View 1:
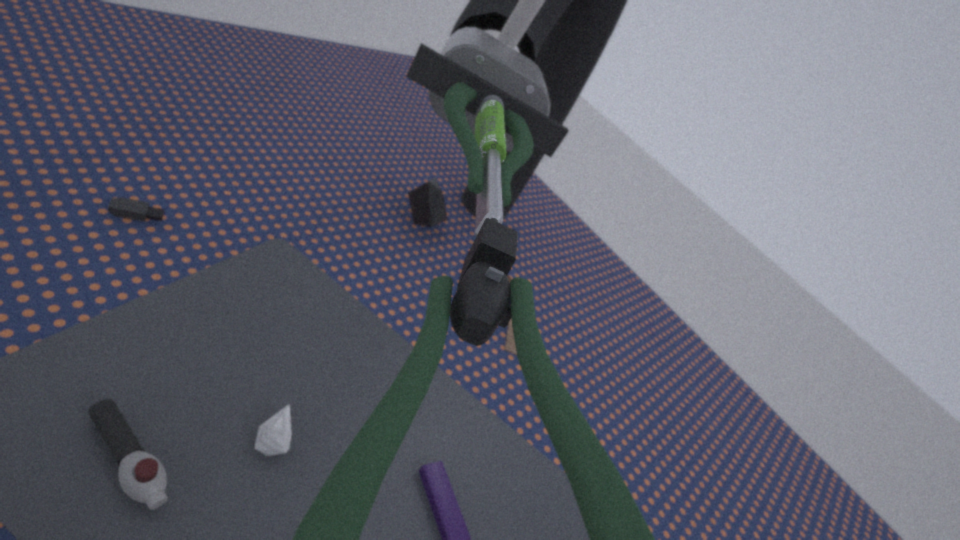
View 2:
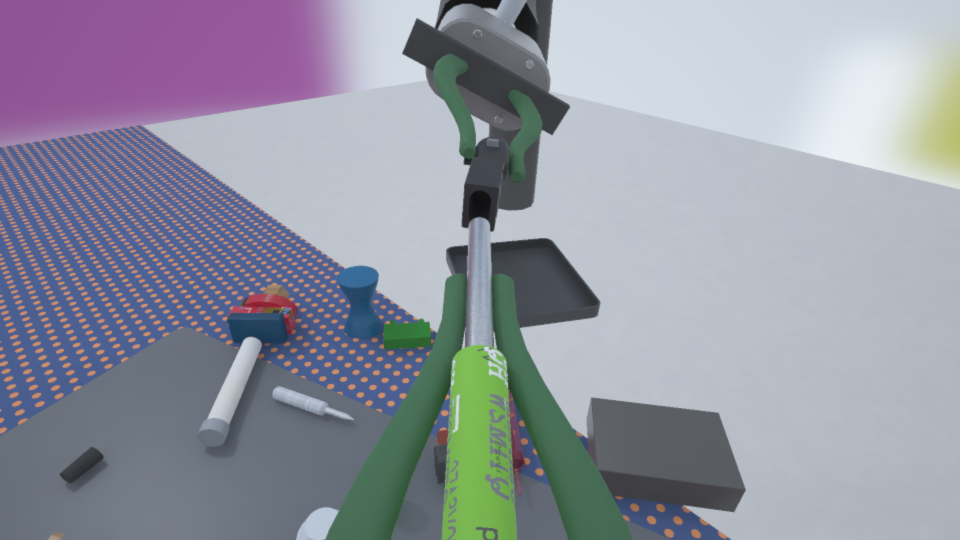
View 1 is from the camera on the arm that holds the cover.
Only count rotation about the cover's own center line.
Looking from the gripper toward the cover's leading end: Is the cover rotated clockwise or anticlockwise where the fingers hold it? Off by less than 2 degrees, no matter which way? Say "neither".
Clockwise

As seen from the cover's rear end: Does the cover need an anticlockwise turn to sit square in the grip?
Yes

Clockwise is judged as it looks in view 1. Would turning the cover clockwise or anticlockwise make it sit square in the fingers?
Anticlockwise

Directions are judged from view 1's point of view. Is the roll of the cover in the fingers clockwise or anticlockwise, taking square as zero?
Clockwise
